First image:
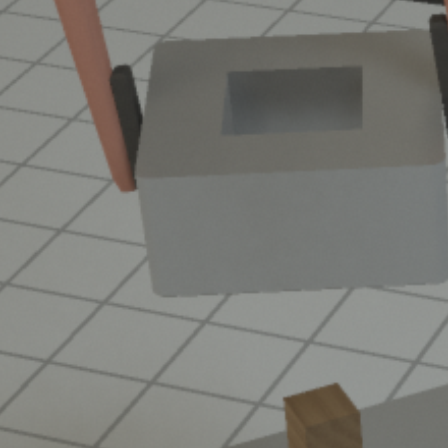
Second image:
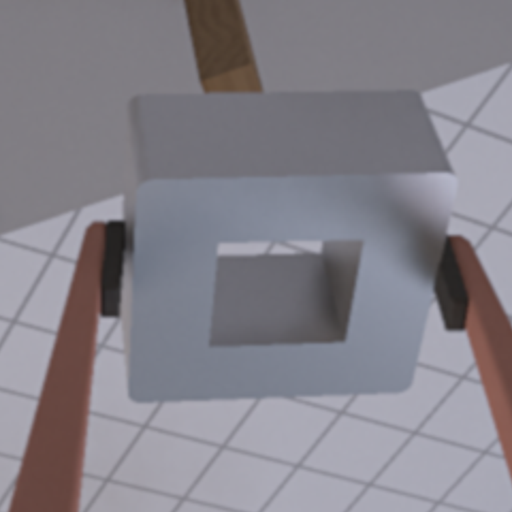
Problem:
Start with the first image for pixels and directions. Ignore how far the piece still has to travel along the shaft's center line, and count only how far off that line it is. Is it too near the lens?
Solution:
No

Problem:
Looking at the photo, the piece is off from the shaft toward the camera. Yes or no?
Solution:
No

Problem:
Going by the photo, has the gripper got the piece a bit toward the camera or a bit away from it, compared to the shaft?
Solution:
A bit away from the camera, 2 mm.

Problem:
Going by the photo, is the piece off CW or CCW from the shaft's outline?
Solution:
It's off 22° CW.

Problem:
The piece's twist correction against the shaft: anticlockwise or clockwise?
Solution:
The twist correction is anticlockwise.

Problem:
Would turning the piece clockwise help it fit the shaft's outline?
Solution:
No.
